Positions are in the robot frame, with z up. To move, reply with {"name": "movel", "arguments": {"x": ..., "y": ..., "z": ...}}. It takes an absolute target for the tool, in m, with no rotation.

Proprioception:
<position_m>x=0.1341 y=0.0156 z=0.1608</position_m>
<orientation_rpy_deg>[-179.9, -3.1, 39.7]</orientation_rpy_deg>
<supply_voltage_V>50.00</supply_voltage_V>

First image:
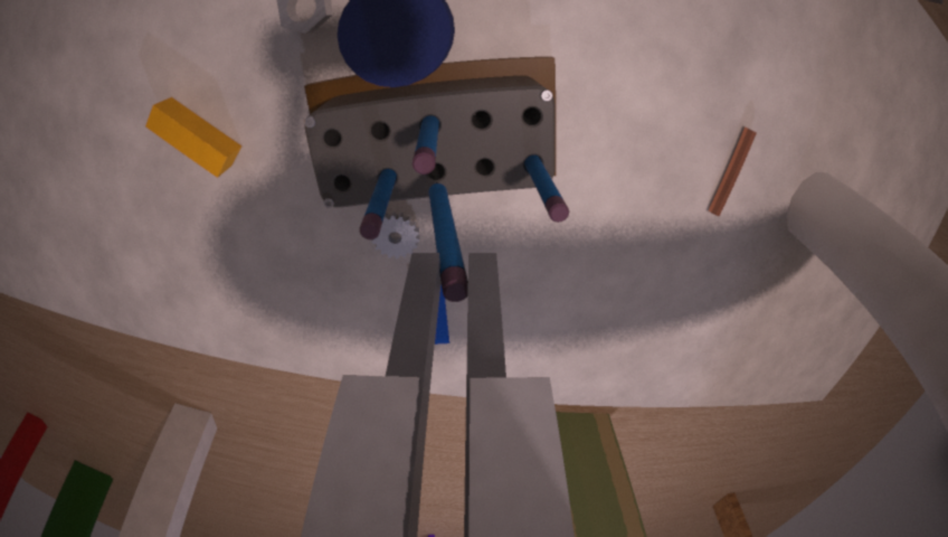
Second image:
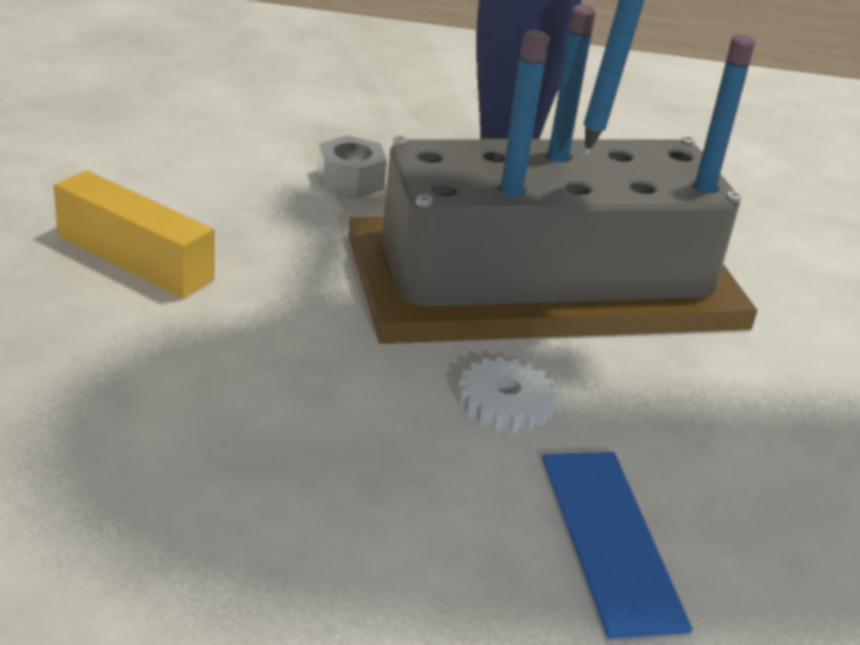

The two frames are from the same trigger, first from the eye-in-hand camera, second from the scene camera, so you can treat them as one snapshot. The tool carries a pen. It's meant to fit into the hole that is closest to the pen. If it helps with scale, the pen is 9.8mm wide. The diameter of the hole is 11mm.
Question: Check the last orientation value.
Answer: [-179.9, -3.1, 39.7]
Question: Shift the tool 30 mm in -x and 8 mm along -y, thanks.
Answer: {"name": "movel", "arguments": {"x": 0.1041, "y": 0.0076, "z": 0.1608}}
